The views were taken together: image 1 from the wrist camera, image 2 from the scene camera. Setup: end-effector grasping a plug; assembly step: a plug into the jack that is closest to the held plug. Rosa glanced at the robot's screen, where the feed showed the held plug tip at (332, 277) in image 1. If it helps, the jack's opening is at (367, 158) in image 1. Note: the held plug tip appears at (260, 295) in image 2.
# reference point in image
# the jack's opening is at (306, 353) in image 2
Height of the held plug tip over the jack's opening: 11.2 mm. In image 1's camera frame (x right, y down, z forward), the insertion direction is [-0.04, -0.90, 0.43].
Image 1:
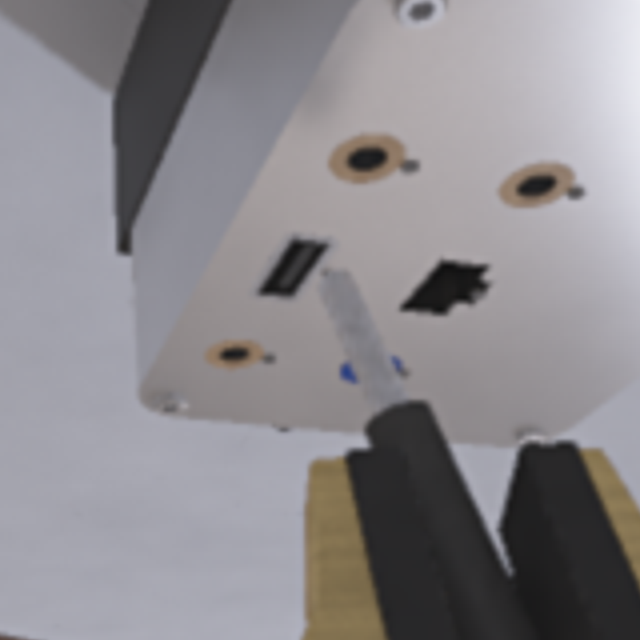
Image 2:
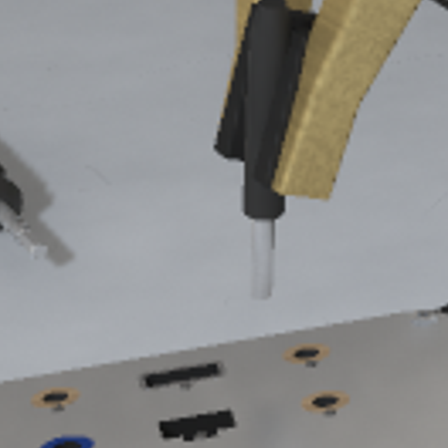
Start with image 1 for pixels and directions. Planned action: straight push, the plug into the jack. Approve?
Not yet. Swing the plug's tail end 15° to the left, pivoting on its tip. Move the plug 5 mm to the right and 4 mm toward the viewer. Then push it straight in.
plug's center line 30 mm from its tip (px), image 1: (444, 524)
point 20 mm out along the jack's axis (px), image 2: (294, 247)
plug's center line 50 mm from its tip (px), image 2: (270, 50)
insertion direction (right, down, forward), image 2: [0.07, 0.95, 0.31]
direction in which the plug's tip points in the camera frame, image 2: [-0.10, 0.87, 0.48]
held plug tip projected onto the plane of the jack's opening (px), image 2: (267, 354)
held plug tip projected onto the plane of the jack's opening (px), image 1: (322, 192)

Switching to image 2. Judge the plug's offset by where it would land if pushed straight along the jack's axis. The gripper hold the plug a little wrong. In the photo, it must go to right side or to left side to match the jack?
Right side

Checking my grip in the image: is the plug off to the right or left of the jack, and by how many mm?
Left, 7 mm
